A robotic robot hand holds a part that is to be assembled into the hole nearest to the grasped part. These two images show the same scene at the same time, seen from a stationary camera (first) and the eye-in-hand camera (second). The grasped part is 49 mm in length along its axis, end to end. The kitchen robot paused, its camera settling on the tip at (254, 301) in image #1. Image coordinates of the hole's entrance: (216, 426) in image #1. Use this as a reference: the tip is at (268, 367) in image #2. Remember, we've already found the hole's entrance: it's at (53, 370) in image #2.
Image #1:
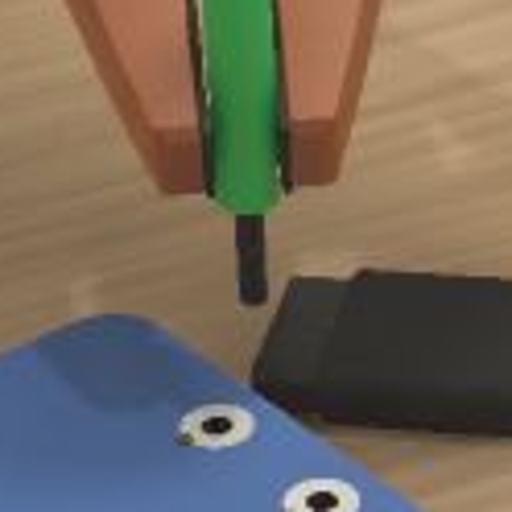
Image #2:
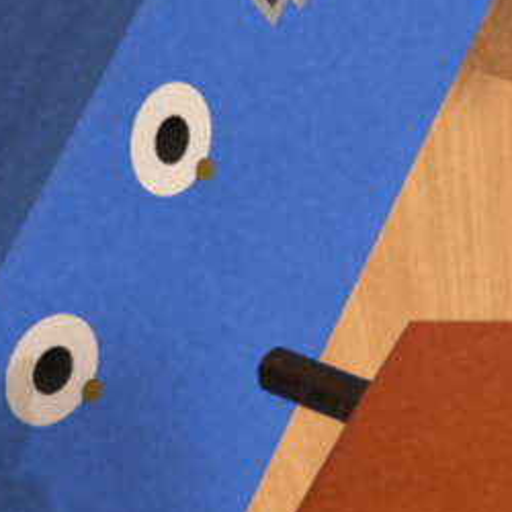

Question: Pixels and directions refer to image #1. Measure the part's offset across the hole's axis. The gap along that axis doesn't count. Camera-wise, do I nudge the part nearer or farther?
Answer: farther
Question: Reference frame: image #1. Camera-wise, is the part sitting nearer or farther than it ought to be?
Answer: nearer
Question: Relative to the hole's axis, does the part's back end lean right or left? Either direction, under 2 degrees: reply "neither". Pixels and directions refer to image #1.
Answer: neither
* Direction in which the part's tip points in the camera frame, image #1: [-0.05, 0.76, 0.65]
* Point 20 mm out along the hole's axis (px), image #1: (202, 291)
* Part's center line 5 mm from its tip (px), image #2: (323, 388)
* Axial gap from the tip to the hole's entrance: 20.1 mm
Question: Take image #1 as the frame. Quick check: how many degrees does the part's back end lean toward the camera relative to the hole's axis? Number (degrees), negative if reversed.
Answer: -2
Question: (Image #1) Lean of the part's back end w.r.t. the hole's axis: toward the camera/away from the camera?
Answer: Away
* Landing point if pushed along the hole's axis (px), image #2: (63, 287)
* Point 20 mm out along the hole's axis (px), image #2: (251, 453)
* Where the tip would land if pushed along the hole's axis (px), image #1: (266, 437)
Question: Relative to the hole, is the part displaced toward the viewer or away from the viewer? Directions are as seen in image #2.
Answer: Toward the viewer
